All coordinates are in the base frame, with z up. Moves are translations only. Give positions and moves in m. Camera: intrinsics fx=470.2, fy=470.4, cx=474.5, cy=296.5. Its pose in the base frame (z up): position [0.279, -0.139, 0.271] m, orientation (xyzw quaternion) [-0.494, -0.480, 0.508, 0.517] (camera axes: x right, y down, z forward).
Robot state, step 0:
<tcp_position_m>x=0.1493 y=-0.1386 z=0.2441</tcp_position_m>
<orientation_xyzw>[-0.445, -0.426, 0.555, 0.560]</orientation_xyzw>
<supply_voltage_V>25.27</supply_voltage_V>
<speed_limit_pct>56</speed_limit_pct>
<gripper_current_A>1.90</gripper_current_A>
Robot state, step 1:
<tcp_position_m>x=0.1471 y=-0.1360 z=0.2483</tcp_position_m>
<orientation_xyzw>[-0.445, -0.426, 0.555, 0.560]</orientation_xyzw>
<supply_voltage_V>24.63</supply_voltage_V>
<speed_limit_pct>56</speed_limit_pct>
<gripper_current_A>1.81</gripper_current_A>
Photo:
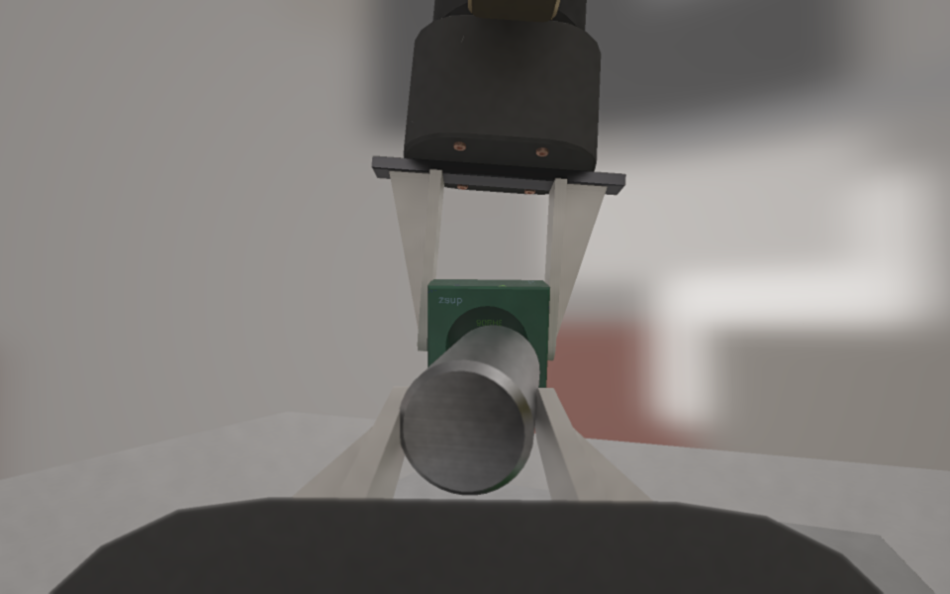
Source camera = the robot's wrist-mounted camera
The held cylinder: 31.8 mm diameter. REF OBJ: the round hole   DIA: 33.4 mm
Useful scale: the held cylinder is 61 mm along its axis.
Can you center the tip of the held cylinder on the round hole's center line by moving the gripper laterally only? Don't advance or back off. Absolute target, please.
x=0.1474 y=-0.1379 z=0.2499
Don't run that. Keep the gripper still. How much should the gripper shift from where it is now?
x=0.0000 y=0.0000 z=0.0000
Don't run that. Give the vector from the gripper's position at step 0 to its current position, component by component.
x=-0.0022 y=0.0026 z=0.0042
